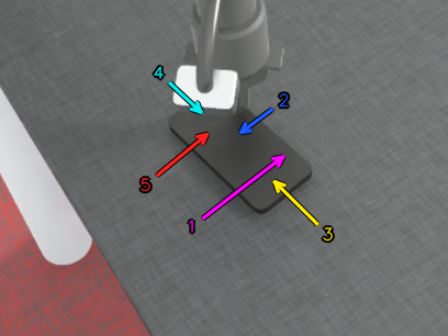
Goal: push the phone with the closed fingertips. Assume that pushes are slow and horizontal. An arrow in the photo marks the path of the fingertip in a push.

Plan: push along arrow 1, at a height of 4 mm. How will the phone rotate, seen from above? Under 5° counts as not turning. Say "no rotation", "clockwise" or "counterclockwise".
counterclockwise

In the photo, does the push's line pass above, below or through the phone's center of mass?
Below it

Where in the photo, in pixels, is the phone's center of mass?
(238, 147)

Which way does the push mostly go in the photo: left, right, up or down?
right

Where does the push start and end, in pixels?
From (203, 217) to (282, 157)
